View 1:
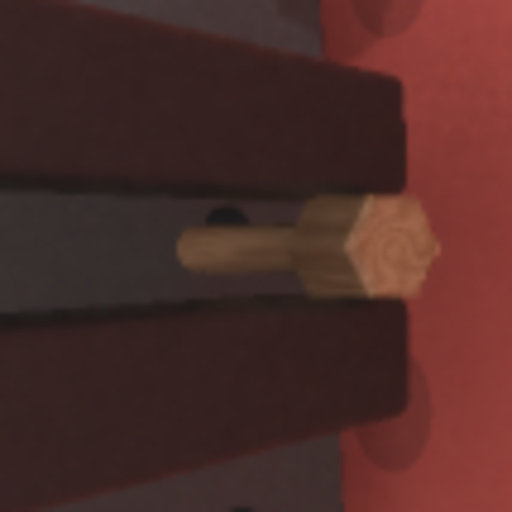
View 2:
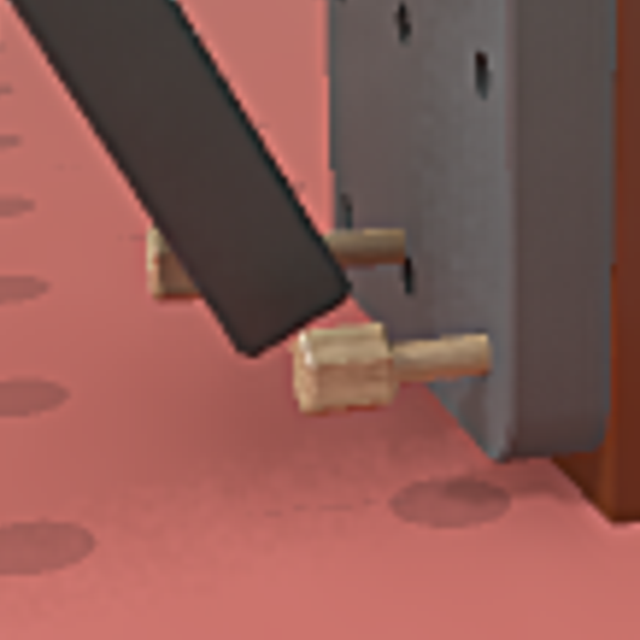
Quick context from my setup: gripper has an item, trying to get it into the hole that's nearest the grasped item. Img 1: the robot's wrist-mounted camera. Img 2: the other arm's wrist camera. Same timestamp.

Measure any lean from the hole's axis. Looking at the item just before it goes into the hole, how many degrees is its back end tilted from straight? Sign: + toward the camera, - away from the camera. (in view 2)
-2.8°
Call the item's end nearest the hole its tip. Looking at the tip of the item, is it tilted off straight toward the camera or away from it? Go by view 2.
Toward
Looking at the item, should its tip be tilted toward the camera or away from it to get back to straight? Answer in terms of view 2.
away
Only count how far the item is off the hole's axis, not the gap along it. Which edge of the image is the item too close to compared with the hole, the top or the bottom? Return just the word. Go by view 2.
top
